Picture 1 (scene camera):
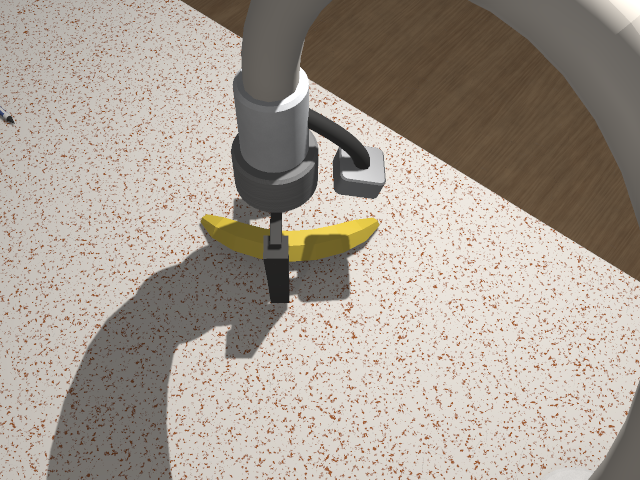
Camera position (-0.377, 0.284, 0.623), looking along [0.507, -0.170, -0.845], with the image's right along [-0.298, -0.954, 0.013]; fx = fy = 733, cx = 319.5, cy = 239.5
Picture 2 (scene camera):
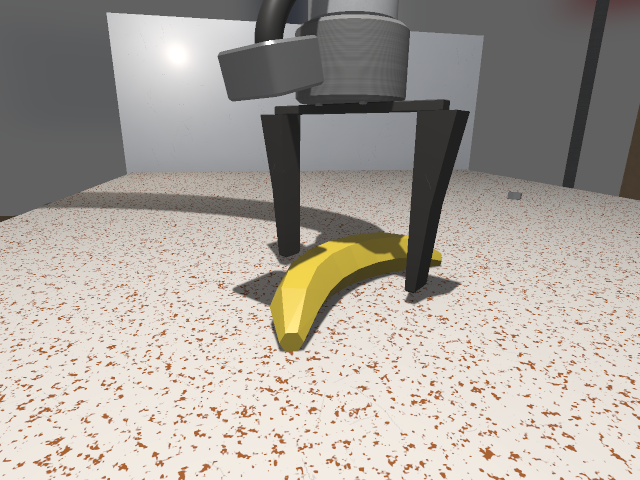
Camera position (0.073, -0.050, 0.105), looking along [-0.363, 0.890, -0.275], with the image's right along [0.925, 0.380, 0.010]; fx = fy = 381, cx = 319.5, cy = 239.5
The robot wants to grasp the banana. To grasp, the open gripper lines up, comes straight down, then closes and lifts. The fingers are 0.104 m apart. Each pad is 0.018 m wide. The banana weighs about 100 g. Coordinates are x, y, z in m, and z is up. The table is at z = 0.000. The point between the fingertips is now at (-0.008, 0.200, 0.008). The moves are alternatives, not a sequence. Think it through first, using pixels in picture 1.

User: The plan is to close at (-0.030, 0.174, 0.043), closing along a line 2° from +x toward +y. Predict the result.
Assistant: Open fingertips: (295, 199) and (332, 288)
Their height above the table: 0.043 m
Way in: clear.
Between the pads: nothing. They close 0.014 m short of it.
Answer: The fingers miss it, and close on air.

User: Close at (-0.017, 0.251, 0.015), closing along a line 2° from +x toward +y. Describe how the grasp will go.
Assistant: Open fingertips: (217, 223) and (246, 312)
Their height above the table: 0.015 m
Way in: a finger hits the banana at (223, 217).
Answer: A finger hits the banana on the way in.

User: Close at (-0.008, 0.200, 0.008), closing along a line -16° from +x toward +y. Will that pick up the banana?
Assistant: Open fingertips: (281, 207) and (280, 297)
Their height above the table: 0.008 m
Way in: clear.
The fingers overlap it by 0.022 m from their tips.
Width at the pads: 0.036 m
Once gripped, the pads press on it head-on.
Weight: about 100 g
Center of mass: (288, 239), 0.009 m horizontally from the middle of where it's gripped
The pads can hold that.
Answer: Yes.
